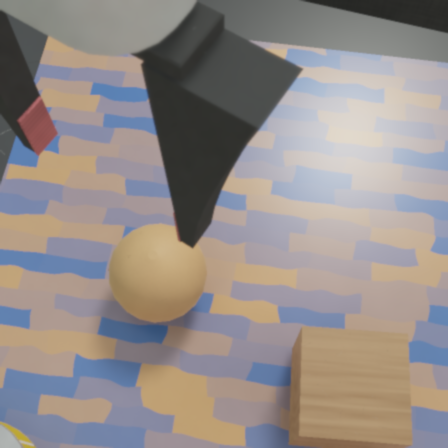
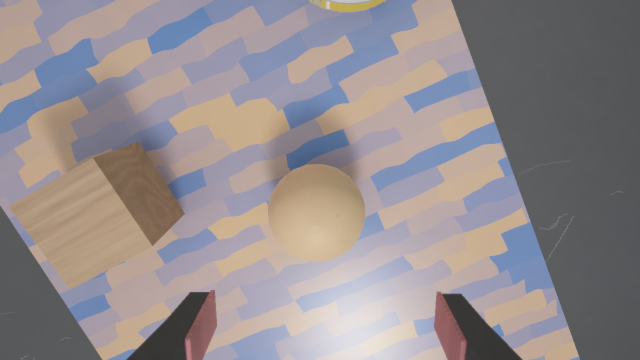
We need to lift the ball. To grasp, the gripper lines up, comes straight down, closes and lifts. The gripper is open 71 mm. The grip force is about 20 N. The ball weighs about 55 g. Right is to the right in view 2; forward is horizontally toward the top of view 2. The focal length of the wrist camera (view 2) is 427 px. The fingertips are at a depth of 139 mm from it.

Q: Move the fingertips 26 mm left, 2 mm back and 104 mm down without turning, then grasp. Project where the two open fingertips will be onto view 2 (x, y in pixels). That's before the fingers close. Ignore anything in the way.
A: (216, 212) and (342, 212)

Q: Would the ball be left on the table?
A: Yes
